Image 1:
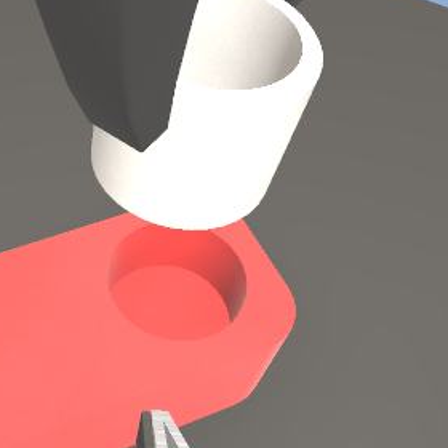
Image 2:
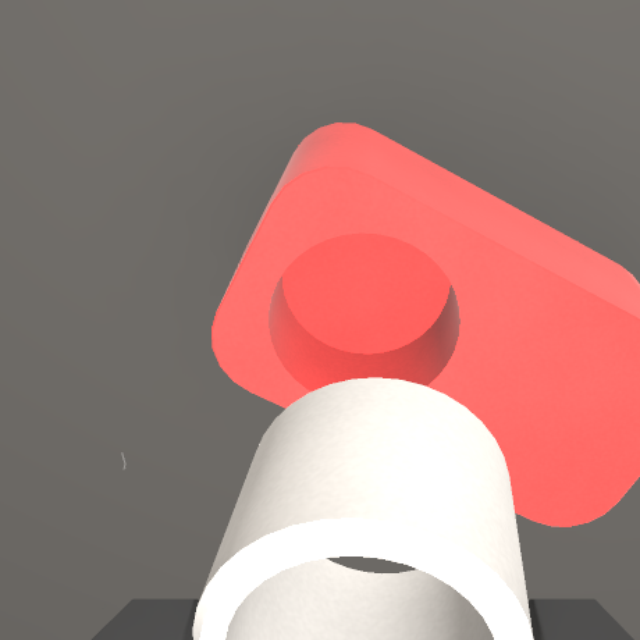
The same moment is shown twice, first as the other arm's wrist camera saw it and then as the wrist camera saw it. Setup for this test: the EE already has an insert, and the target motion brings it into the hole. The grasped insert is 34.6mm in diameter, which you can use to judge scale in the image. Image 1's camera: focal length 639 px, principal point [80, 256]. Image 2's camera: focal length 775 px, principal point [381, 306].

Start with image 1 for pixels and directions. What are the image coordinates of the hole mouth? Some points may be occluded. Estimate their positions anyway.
[176, 277]

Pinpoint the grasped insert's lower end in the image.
[180, 159]

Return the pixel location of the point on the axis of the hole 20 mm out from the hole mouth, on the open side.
[189, 230]

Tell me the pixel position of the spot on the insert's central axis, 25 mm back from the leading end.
[210, 50]

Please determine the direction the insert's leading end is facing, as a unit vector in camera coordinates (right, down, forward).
[-0.07, 0.58, 0.81]

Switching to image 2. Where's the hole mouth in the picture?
[364, 324]

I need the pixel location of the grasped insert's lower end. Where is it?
[379, 492]

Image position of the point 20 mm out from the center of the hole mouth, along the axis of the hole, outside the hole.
[361, 379]

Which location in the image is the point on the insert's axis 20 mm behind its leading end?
[367, 603]

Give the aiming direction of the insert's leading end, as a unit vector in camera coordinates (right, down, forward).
[0.06, -0.39, 0.92]

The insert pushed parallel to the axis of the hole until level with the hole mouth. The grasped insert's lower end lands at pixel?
[380, 345]

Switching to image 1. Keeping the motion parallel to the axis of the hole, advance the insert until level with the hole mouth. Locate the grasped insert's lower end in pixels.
[156, 275]

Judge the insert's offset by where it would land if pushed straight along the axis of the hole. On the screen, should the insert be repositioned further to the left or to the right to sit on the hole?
It should be repositioned further to the right.

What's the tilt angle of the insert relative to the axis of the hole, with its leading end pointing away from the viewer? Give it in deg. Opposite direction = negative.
-3

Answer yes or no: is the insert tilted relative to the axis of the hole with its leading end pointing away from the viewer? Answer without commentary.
No

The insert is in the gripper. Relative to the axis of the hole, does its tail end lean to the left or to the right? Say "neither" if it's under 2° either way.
Right

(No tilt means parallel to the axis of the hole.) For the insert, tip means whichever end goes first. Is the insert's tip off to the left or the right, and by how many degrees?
The left, 3°

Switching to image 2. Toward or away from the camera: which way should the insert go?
Toward the camera

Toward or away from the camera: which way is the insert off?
Away from the camera
